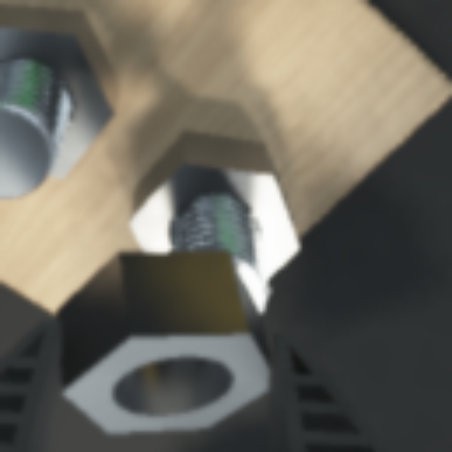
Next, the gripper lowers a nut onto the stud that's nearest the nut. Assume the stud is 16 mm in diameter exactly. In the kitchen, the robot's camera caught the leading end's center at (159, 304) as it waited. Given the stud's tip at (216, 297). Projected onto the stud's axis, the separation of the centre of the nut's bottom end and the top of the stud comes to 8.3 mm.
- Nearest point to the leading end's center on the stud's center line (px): (217, 331)
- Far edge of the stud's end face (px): (215, 334)
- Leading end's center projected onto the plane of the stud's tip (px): (161, 271)
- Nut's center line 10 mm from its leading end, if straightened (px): (156, 349)
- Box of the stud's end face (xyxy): [170, 258, 263, 334]
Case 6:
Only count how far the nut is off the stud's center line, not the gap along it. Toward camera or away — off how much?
5 mm toward the camera.
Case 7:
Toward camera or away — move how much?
5 mm away from the camera.
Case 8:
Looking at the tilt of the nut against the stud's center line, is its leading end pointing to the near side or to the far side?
Near side
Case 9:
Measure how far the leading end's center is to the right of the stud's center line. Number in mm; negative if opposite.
-9
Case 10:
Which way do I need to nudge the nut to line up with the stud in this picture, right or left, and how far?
Right, 9 mm
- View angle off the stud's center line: 36°
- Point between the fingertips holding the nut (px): (166, 345)
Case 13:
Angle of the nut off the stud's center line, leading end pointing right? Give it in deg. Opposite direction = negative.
-10
